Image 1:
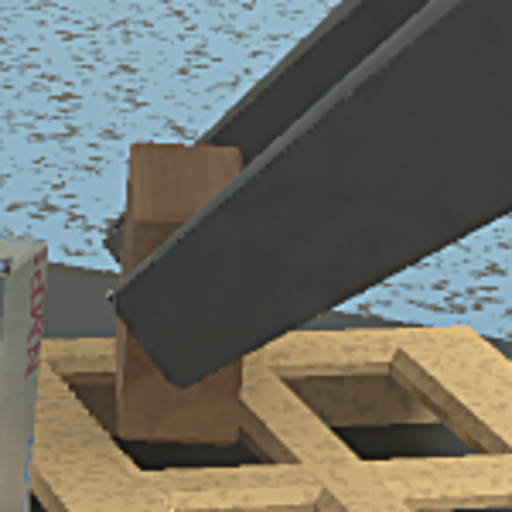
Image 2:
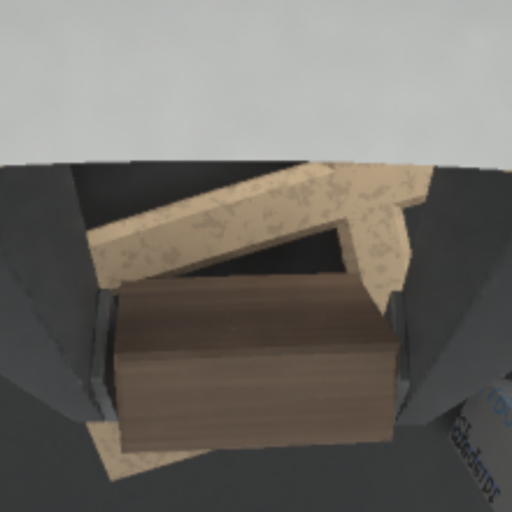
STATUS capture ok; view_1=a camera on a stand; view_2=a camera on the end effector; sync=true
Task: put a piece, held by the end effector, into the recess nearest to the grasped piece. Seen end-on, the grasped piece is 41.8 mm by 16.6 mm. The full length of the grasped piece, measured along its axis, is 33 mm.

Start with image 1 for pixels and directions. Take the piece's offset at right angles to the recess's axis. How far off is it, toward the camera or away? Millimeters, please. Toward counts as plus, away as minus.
+0.9 mm

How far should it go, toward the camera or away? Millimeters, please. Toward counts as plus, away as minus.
-0.9 mm
